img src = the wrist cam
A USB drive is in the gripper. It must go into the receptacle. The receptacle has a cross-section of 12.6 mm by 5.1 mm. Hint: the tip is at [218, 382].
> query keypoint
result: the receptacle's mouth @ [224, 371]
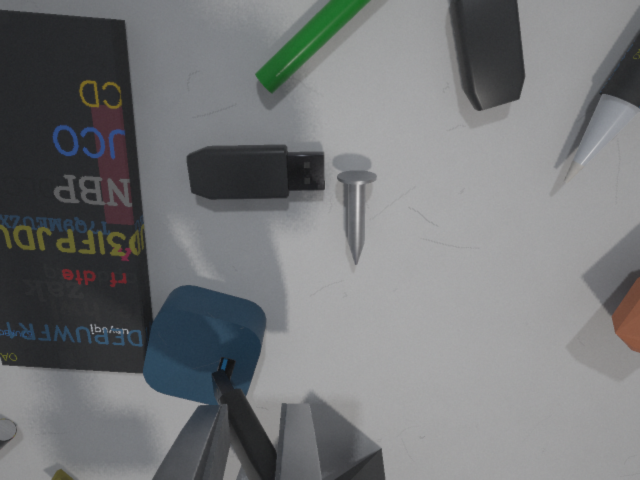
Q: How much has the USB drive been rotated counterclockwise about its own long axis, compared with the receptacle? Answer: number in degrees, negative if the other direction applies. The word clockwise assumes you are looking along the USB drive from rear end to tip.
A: 18
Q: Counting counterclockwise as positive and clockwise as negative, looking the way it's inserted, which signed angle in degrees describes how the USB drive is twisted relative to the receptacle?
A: 18°
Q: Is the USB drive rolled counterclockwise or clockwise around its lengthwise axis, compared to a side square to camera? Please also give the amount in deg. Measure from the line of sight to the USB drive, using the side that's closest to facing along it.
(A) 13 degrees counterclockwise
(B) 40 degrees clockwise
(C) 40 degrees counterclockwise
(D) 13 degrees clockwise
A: D
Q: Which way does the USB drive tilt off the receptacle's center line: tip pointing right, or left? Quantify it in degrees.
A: left, 33 degrees
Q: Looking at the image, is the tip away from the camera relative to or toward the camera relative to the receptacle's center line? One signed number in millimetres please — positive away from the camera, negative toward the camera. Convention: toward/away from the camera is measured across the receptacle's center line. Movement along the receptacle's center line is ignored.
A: 1.4
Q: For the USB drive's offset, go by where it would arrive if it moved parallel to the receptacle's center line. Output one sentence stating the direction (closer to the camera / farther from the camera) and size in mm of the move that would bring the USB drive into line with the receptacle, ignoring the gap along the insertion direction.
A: Move it 1.4 mm closer to the camera.
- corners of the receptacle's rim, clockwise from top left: [221, 357], [235, 360], [227, 386], [214, 383]
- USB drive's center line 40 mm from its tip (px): [267, 476]
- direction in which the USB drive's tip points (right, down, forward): [-0.52, -0.47, 0.71]
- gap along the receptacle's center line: 4.3 mm
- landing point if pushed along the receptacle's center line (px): [220, 373]
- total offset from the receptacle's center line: 1.8 mm
